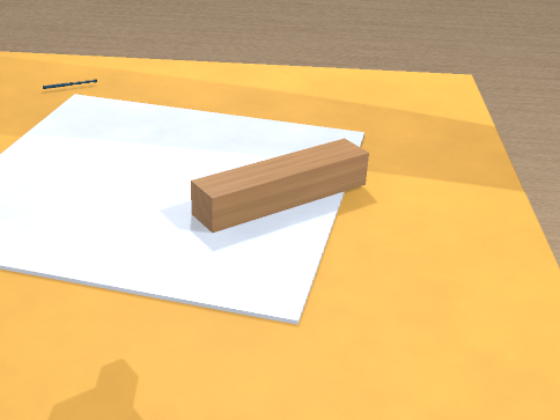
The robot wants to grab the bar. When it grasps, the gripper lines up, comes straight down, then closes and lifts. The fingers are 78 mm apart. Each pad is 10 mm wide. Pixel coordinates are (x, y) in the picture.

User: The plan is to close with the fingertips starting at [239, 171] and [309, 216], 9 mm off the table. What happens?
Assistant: It's held firmly, and lifts cleanly.
